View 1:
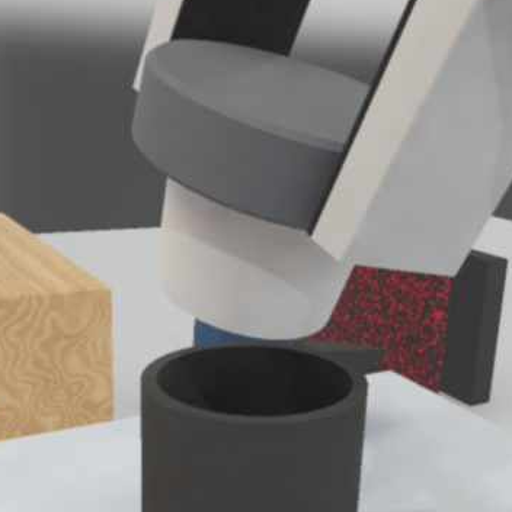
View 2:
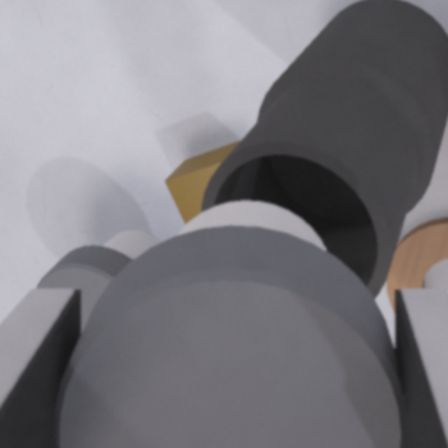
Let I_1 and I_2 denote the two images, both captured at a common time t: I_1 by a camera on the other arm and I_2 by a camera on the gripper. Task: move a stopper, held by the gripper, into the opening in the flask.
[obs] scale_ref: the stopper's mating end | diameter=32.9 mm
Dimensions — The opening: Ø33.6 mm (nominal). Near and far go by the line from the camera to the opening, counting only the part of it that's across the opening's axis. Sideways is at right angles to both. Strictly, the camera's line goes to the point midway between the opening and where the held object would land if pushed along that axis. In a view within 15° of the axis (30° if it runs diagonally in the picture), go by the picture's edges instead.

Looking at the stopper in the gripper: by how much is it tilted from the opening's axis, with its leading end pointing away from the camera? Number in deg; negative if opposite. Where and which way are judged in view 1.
13
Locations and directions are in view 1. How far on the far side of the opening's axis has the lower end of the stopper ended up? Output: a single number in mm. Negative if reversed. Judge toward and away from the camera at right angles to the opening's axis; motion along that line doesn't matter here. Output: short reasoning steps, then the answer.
View 1: leading end at (244, 289), opening at (255, 377)
View 2: leading end at (247, 281), opening at (292, 235)
Let g be the gap along the axis, d the offset away from view 1's camera, and s the offset to the right in view 1
s ≈ -2.4 mm
In view 1 it looks 14.7 mm out along the axis: 0.93 g + 0.36 d = 14.7
In view 2 it looks -2.9 mm across the axis (right is positive): -0.99 d + 0.14 s = -2.9
Solving: g = 14.8 mm, d = 2.6 mm
Answer: 2.6
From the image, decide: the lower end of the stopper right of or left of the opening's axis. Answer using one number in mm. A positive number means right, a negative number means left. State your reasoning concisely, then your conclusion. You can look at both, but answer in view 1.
Leading end at (244, 289), opening at (255, 377)
Gap along the axis ≈ 14.7 mm
Pushed straight in, it lands at (241, 371)
Its miss has a component of 14.1 px left
Scale that way ≈ 5.8 px/mm
Offset = 14.1 / 5.8 = 2.4 mm
Answer: -2.4
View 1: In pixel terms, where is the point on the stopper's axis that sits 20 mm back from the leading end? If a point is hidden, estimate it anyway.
(276, 180)
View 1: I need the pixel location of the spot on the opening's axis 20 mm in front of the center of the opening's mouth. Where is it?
(260, 263)
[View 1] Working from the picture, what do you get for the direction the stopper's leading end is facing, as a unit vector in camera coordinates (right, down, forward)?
[-0.28, 0.83, 0.48]
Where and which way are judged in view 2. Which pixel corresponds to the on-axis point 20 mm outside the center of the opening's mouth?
(255, 302)
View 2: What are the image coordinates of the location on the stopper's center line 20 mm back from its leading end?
(238, 361)
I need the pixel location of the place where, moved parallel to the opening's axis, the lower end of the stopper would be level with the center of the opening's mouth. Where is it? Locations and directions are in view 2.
(275, 235)
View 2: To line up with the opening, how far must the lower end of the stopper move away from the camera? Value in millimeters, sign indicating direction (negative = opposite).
-2.1
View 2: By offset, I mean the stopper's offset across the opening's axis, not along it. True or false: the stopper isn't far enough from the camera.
False
